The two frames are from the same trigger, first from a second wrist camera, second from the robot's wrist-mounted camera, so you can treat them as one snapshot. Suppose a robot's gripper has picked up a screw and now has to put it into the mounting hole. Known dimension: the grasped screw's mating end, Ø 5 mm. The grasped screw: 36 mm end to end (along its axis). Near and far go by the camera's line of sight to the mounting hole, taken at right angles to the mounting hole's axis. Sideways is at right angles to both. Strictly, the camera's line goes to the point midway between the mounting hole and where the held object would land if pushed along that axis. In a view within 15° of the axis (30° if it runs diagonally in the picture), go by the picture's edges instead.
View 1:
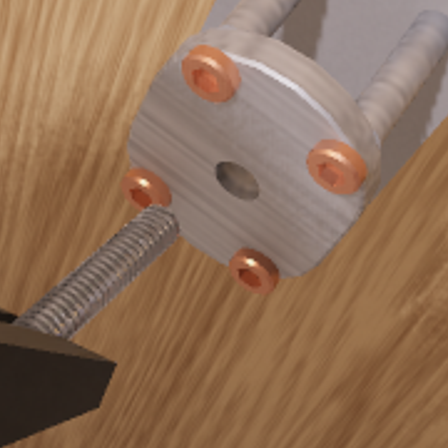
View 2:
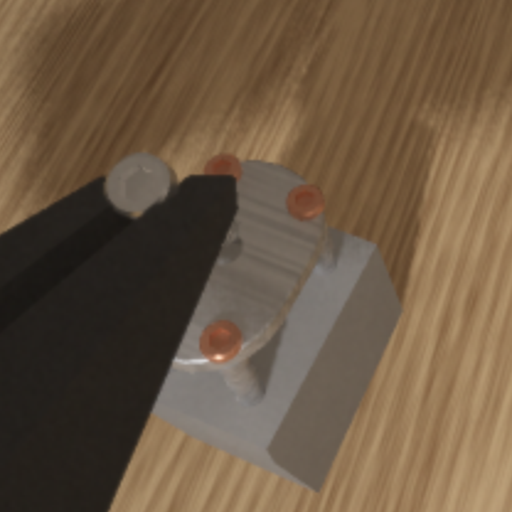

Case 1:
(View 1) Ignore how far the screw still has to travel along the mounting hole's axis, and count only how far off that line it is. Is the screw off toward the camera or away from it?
toward

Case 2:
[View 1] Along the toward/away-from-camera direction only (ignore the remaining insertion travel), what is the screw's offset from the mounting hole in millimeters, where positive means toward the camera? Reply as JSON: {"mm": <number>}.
{"mm": 1}

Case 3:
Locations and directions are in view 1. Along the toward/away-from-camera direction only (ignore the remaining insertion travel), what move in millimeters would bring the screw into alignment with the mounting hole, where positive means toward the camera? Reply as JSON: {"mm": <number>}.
{"mm": -1}

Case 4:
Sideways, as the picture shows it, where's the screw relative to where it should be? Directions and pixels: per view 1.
Too far left

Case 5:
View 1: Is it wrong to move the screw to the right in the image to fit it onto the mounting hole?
No

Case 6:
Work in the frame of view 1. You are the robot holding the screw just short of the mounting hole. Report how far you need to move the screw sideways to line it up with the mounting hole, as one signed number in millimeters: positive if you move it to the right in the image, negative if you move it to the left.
+4 mm

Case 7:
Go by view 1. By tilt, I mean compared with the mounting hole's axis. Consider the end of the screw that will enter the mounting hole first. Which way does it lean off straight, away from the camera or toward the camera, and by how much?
Away from the camera, 18.2°

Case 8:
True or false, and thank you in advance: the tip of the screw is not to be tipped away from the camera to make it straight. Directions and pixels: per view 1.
True
